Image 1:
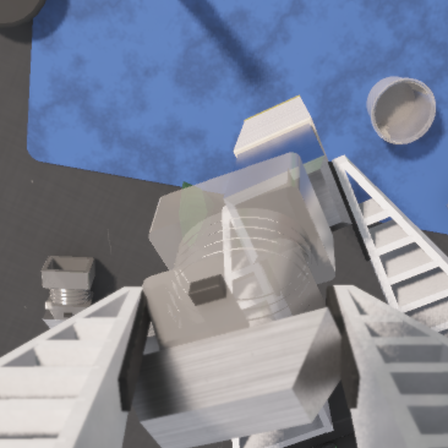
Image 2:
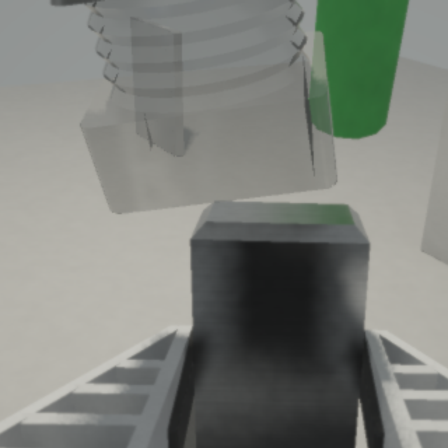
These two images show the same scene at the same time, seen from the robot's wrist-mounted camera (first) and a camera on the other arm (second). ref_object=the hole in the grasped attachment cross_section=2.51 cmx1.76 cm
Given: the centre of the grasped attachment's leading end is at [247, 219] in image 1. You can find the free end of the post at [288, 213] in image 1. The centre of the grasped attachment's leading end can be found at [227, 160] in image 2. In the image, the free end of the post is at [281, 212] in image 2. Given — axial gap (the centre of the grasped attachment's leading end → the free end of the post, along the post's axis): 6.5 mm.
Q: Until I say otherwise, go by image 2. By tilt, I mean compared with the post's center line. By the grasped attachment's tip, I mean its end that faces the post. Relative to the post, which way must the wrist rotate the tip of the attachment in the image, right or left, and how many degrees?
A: Left, 10 degrees

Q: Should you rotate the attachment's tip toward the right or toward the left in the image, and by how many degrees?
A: Toward the left, 10°

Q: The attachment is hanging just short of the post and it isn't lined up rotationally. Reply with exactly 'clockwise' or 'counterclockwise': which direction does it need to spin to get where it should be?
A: counterclockwise

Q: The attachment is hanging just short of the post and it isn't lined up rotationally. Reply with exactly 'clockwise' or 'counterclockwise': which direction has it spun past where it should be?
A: clockwise

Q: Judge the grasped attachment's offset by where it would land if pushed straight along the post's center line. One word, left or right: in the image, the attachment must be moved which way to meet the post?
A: right

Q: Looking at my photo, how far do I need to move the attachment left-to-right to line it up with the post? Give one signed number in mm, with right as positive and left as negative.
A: +7.8 mm

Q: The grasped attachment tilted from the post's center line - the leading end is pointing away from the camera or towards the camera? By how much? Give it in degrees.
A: 18 degrees away

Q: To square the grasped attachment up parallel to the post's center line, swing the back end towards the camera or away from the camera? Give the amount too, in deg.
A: 18 degrees away

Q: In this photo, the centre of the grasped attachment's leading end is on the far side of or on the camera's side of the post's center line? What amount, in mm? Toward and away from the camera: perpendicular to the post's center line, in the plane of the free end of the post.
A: 4.2 mm to the far side

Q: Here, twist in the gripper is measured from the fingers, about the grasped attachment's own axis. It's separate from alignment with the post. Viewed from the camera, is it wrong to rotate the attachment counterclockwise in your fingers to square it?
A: Yes

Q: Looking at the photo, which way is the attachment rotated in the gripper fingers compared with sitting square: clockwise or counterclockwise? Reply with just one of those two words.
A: counterclockwise
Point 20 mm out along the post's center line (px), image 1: [290, 239]
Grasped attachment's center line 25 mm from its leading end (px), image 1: [238, 298]
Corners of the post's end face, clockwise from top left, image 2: [214, 200], [347, 204], [355, 225], [205, 221]
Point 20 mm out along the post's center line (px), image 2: [284, 64]
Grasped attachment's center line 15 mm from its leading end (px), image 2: [205, 58]
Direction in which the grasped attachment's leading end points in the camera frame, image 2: [0.14, 0.75, 0.65]
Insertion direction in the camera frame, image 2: [-0.03, 0.92, 0.39]
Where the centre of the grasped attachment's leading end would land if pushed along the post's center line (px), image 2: [228, 204]
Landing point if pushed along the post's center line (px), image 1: [248, 211]
